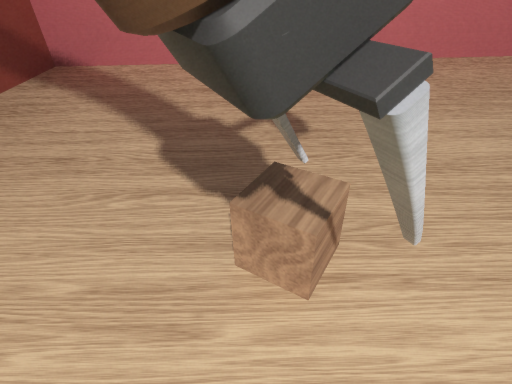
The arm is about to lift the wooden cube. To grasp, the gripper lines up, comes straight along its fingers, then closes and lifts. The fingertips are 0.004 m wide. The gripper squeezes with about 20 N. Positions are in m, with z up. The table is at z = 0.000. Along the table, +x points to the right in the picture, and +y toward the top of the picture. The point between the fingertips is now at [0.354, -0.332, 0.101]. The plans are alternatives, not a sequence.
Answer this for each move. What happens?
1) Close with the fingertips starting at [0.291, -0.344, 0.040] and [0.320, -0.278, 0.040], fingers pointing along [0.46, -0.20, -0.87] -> A finger hits the wooden cube on the way in.
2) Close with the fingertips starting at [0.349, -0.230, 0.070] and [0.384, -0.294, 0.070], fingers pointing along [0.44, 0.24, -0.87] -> The fingers miss it, and close on air.
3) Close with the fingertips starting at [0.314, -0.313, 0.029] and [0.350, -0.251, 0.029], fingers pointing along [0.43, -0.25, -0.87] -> It's held firmly, and lifts cleanly.
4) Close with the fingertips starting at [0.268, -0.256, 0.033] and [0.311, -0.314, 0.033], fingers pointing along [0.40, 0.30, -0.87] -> A finger catches its edge, and pushes it aside.
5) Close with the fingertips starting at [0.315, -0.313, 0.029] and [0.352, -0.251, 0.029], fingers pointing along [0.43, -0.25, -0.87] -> It's held firmly, and lifts cleanly.
